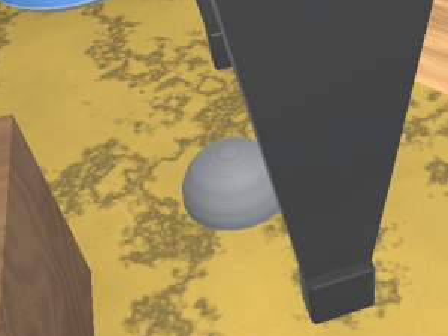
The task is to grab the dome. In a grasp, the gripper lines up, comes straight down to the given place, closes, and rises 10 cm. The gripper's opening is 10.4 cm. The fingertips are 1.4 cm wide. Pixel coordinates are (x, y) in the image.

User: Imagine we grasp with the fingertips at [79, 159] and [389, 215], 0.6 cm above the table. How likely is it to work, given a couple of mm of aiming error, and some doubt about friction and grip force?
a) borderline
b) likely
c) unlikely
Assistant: a
